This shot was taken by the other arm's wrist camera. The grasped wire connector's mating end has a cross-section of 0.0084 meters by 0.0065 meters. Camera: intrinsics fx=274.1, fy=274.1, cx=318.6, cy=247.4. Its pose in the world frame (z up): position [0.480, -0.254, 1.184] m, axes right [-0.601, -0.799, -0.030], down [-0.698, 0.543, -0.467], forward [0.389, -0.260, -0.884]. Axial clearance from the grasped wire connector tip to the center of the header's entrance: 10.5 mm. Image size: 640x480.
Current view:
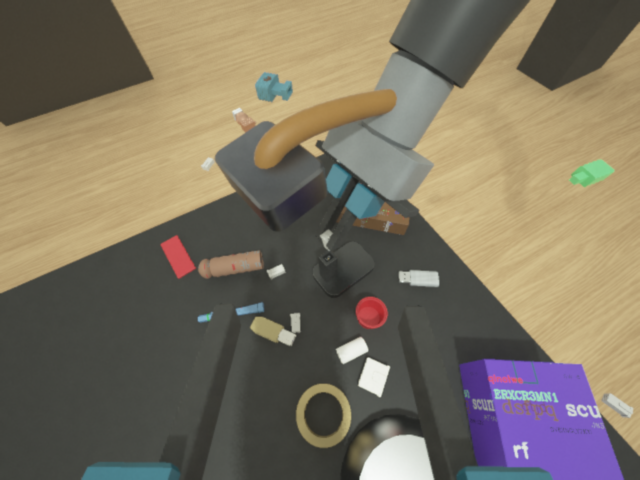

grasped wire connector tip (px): (330, 246)
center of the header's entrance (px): (328, 257)
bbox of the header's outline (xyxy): [322, 252, 334, 262]
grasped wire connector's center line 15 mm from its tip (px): (327, 237)
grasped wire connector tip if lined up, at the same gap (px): (328, 252)
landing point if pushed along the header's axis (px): (330, 251)
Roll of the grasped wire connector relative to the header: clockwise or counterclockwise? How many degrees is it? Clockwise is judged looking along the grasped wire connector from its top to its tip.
Can't tell exactly from this view: probably between 8.0 degrees clockwise and 23.0 degrees counterclockwise. I'd look again from closer, or from another side.
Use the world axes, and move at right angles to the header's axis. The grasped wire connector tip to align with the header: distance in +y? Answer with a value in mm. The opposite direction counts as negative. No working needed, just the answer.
6
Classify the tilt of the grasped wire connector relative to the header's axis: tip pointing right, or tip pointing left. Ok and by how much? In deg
right, 10.1 degrees
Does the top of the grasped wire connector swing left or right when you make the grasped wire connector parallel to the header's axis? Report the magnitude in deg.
right, 10.1 degrees
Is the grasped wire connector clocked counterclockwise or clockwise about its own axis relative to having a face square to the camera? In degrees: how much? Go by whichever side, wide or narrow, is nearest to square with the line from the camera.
Can't tell exactly from this view: probably between 1.0 degrees counterclockwise and 32.0 degrees counterclockwise. A closer look or another angle would help.
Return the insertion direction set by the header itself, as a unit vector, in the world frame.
[0.00, 0.00, -1.00]
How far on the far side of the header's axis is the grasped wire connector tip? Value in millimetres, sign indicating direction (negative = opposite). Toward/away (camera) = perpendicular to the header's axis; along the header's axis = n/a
7
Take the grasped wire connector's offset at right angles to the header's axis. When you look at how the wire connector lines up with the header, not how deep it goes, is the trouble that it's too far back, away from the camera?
Yes
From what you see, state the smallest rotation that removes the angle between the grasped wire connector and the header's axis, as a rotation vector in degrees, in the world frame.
[4, -11, 0]
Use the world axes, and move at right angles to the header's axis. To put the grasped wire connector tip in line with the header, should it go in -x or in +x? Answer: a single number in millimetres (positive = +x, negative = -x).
-4
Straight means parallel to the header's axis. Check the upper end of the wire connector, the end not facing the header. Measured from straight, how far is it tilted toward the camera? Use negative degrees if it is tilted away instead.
-5.8°
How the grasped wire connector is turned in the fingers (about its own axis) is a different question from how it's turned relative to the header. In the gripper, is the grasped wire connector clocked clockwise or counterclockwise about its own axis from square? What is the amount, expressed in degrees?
Hard to tell from this view: somewhere between 24.0 degrees clockwise and 6.0 degrees counterclockwise. A closer look or another angle would help.
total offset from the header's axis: 7 mm
